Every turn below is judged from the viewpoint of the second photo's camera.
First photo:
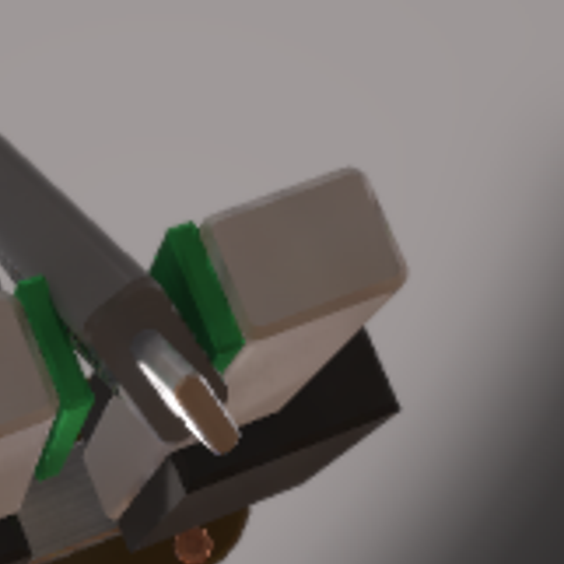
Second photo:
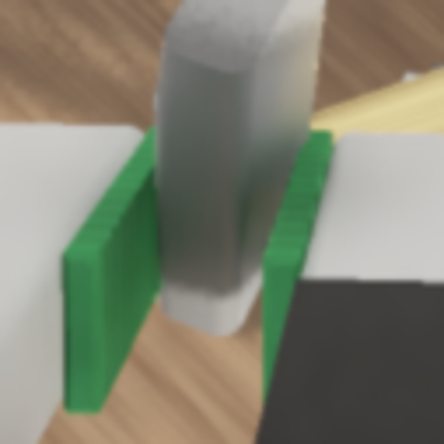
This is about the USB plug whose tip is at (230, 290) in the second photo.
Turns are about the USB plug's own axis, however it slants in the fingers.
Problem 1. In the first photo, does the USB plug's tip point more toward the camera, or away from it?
toward
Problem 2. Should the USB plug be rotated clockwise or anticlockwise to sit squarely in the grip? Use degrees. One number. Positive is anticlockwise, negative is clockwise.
19
